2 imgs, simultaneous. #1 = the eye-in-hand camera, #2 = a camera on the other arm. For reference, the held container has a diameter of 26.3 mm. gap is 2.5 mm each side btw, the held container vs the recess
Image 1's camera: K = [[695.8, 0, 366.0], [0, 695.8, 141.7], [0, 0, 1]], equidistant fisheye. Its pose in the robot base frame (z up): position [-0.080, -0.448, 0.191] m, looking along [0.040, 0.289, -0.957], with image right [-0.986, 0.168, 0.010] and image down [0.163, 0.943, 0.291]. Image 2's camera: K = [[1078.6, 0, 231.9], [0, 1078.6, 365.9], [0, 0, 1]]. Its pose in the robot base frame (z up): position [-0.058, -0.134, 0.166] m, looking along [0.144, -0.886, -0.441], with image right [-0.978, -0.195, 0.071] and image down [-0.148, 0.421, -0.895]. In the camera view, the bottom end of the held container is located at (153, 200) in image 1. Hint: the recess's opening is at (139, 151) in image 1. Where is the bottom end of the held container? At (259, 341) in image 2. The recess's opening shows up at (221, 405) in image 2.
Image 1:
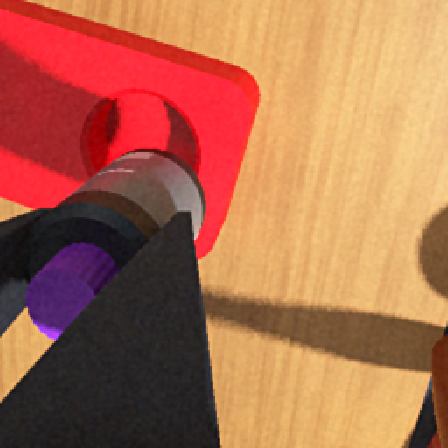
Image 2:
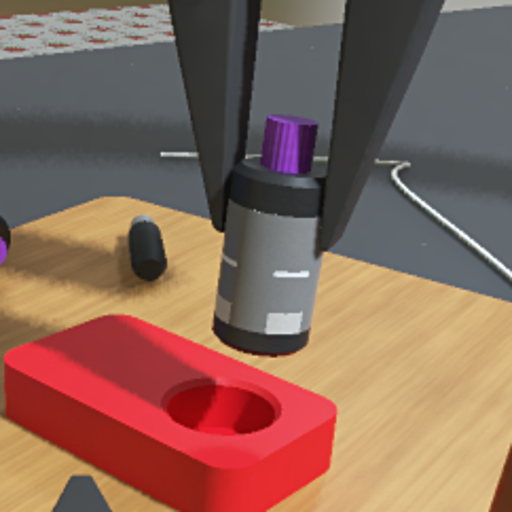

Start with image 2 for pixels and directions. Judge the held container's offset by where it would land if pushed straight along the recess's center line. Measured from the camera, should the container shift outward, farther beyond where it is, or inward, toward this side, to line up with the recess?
Outward

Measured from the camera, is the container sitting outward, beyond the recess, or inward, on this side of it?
Inward

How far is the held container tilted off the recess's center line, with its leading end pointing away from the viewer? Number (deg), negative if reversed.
-4

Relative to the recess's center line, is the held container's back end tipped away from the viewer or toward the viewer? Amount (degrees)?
4° away
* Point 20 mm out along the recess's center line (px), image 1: (115, 176)
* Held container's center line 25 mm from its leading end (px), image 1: (123, 235)
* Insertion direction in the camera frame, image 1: [-0.01, -0.29, 0.96]
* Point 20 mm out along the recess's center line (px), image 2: (226, 342)
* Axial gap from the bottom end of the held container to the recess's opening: 2.4 cm
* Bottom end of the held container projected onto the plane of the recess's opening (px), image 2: (252, 419)
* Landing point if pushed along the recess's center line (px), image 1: (178, 166)
